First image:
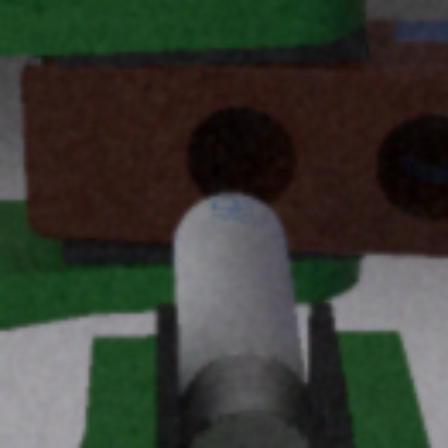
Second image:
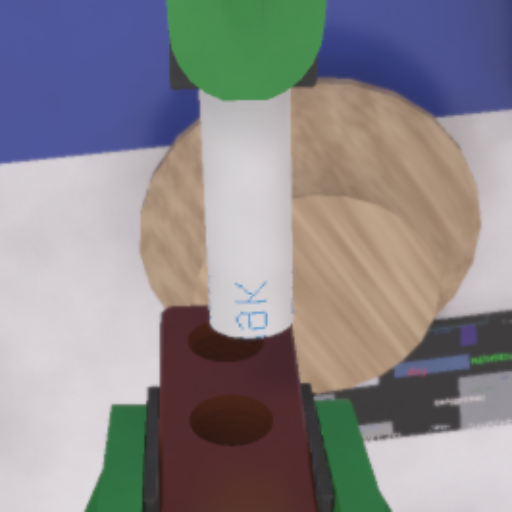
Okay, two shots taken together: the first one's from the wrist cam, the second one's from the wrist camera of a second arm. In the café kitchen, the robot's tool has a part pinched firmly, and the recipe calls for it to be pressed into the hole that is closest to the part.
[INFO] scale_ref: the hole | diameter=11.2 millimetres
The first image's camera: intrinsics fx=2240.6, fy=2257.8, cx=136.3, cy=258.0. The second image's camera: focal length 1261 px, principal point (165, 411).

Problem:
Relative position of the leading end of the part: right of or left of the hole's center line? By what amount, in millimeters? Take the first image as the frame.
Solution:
right, 1.5 mm
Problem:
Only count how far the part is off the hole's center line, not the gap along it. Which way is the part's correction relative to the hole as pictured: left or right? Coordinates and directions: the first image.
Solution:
Left
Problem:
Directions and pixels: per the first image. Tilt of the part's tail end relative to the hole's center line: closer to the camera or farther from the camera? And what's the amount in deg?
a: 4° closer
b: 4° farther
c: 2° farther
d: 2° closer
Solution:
a
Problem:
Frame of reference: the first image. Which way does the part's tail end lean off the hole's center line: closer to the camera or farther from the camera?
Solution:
closer
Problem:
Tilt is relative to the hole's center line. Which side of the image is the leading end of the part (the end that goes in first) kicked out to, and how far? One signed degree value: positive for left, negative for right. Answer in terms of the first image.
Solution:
9°
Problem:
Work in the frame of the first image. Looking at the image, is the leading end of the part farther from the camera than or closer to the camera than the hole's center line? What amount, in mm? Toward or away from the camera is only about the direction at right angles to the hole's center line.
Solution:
farther, 2.2 mm
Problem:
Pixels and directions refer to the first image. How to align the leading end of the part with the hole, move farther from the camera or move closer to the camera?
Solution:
closer
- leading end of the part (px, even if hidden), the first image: (229, 244)
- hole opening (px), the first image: (241, 159)
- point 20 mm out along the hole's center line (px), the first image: (213, 242)
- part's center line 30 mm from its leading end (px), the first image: (242, 387)
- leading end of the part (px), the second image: (251, 323)
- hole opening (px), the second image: (231, 419)
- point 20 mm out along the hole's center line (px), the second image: (231, 291)
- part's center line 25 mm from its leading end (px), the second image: (245, 127)
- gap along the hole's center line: 14.7 mm
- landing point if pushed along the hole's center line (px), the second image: (250, 415)
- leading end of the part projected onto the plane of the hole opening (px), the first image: (249, 183)
